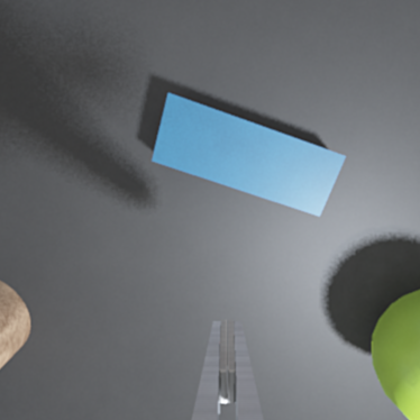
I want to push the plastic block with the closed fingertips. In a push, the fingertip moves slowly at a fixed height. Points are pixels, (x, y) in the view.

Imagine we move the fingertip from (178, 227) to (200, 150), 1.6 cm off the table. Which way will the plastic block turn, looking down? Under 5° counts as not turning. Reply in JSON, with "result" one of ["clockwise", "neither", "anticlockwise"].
{"result": "clockwise"}
